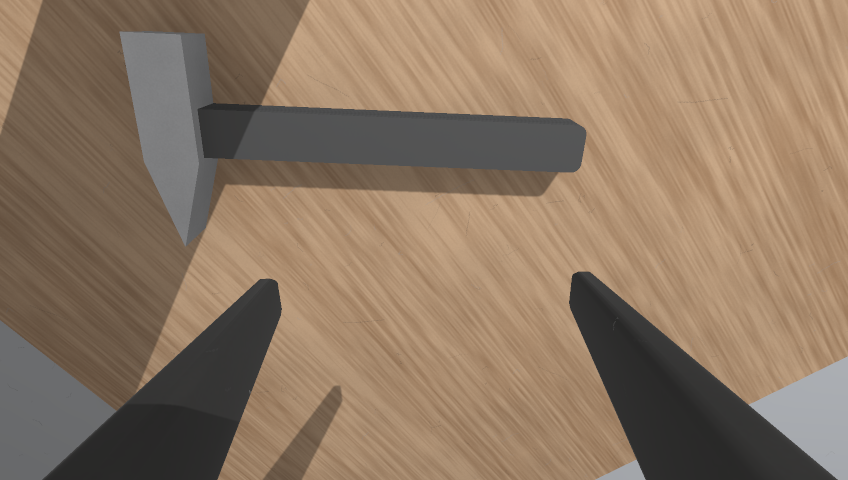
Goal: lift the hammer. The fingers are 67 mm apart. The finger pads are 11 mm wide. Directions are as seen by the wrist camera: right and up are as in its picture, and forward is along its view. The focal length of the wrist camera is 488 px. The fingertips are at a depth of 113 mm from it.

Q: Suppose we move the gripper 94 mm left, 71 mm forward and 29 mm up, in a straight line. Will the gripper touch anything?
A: No.

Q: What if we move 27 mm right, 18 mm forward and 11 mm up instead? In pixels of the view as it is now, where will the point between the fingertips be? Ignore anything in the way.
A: (526, 246)

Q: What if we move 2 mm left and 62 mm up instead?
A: (417, 21)
